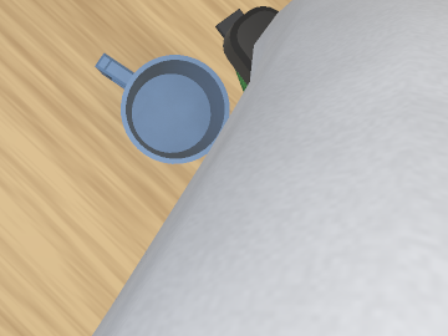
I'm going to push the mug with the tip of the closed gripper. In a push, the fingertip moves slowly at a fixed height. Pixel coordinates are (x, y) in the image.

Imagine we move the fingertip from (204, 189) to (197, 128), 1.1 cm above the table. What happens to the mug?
It slides, and turns counterclockwise by about 30° (seen from above).
